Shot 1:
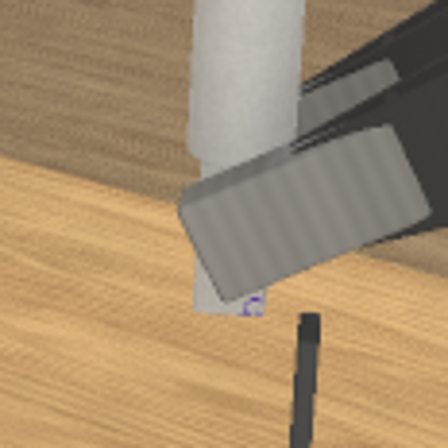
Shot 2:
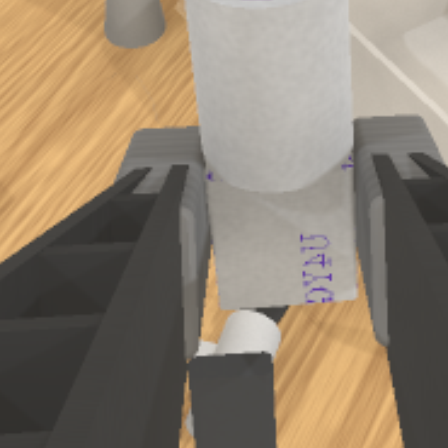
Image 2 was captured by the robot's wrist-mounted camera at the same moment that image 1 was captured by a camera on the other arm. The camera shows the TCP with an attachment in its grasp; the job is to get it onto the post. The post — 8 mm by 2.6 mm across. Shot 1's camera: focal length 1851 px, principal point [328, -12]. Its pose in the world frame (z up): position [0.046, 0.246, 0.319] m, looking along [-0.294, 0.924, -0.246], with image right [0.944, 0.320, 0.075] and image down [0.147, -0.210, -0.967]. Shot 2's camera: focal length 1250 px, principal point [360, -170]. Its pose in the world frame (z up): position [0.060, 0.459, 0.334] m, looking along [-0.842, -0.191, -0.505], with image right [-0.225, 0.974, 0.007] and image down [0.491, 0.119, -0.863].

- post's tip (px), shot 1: [309, 327]
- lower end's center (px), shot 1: [232, 290]
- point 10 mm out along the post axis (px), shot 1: [315, 244]
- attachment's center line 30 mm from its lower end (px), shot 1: [247, 44]
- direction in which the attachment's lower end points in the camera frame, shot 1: [-0.07, 0.96, 0.27]
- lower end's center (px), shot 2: [288, 274]
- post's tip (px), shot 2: [230, 365]
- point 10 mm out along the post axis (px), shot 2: [225, 294]
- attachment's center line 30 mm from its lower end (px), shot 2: [270, 42]
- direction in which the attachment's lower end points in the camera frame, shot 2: [0.02, 0.86, 0.50]
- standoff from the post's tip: 1 mm
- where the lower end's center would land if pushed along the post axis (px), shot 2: [288, 282]
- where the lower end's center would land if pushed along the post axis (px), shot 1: [231, 300]
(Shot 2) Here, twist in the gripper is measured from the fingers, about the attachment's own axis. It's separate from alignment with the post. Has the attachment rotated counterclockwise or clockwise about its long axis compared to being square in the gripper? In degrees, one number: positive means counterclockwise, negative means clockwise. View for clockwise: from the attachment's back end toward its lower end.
0
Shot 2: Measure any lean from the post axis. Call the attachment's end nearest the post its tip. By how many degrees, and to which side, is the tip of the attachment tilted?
2° to the right
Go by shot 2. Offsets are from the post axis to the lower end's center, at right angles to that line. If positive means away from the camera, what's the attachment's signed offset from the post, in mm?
+9 mm
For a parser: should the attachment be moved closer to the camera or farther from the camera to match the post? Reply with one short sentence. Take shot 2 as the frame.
It should be moved closer to the camera.
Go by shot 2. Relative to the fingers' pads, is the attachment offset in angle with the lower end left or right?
right
